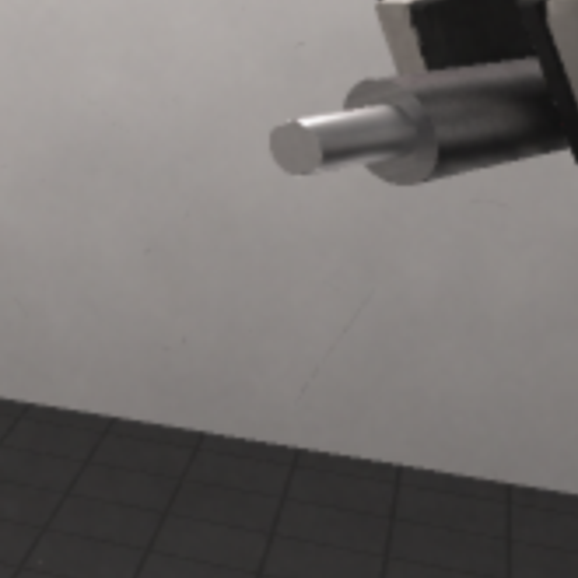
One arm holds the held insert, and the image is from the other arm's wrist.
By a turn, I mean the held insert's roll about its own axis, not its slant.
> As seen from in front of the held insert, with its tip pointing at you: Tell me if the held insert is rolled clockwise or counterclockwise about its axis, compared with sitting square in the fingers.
Counterclockwise

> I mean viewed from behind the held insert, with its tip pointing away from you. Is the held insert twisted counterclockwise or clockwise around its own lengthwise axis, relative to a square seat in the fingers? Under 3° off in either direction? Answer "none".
Clockwise

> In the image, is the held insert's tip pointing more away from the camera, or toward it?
Toward
